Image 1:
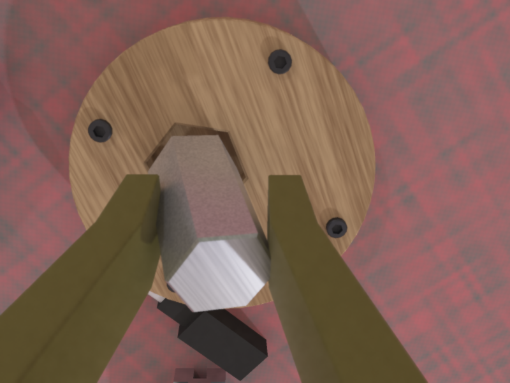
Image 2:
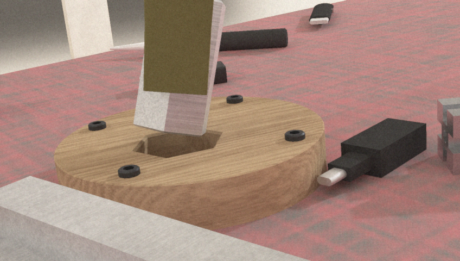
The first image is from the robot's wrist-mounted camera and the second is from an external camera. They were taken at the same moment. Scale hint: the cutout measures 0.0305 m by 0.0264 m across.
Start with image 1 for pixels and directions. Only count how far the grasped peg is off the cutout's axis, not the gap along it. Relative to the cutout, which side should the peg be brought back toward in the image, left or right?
Right
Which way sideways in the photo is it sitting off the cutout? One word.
left
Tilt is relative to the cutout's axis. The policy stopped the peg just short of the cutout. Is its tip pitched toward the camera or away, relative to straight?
Its tip is pitched toward the camera.
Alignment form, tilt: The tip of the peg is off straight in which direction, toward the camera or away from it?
The tip is off straight by 11° toward the camera.
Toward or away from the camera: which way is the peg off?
Toward the camera
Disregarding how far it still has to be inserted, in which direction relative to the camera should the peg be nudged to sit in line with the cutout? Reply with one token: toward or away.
away
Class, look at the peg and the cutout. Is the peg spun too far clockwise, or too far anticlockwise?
anticlockwise
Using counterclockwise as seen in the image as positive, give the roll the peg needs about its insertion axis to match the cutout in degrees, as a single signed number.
-5
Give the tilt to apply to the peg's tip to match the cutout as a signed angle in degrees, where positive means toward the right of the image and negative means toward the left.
+16°
